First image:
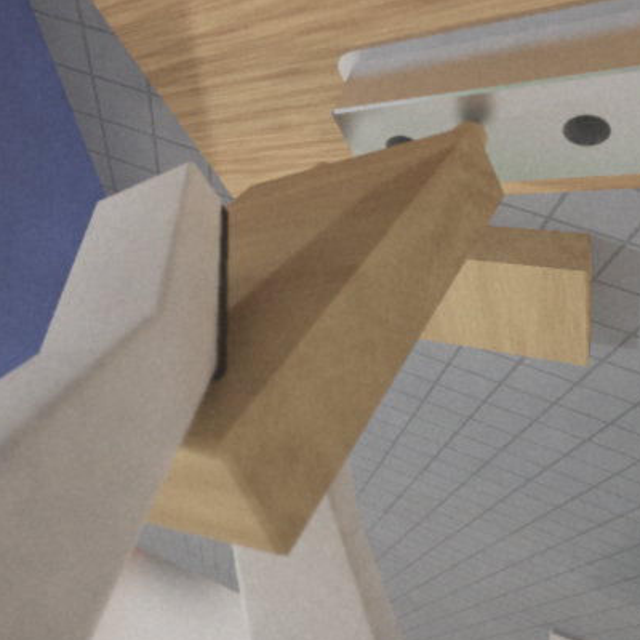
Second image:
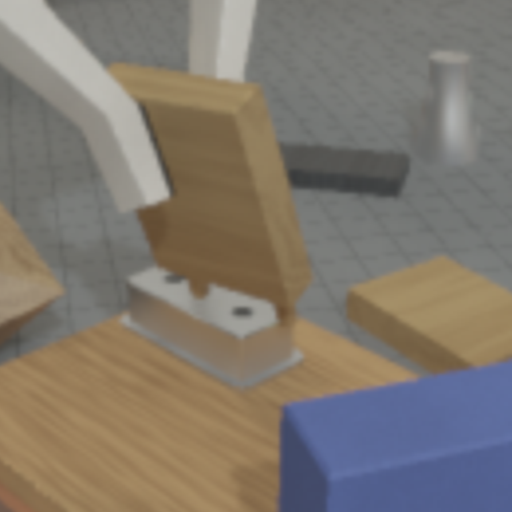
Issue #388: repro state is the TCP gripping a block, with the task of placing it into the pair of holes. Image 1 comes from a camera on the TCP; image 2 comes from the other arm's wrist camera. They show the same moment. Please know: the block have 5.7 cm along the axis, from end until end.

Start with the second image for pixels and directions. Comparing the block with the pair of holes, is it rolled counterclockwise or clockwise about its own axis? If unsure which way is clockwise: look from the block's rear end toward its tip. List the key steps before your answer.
Across its tip, its midline runs from (238, 314) to (249, 300)
Matched to the pair of holes, that would run from (237, 313) to (251, 301)
So it's rolled about 11° counterclockwise
So: counterclockwise
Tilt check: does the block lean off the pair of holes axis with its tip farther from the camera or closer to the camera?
farther
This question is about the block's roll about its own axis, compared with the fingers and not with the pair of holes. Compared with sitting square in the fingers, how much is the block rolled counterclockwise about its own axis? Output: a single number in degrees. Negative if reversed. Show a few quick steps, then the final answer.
Across its tip, its midline runs from (238, 314) to (249, 300)
Square in the fingers, that would run from (237, 313) to (251, 301)
So it's rolled about 12° counterclockwise
So: 12
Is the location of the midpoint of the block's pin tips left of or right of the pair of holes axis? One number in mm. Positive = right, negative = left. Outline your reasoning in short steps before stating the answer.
Tip at (244, 307), pair of holes at (207, 294)
Gap along the axis ≈ 1.6 mm
Pushed straight in, it lands at (244, 314)
Its miss has a component of 36.5 px right
Scale that way ≈ 4.65 px/mm
Offset = 36.5 / 4.65 = 7.8 mm
So: 7.8
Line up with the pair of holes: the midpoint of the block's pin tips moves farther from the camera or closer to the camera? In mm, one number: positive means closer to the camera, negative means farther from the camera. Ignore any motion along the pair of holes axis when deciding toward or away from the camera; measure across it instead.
-9.3
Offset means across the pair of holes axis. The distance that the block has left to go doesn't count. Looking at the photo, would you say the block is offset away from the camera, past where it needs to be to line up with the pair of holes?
No
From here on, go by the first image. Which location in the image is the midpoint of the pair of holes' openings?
(487, 140)
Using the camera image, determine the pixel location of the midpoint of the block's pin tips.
(393, 155)
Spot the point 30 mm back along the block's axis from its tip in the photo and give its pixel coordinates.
(278, 279)
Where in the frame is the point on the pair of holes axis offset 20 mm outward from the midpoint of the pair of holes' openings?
(458, 268)
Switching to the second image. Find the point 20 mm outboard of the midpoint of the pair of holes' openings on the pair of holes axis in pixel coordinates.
(203, 210)
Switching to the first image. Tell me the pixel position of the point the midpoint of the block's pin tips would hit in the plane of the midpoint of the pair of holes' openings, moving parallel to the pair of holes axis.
(396, 147)
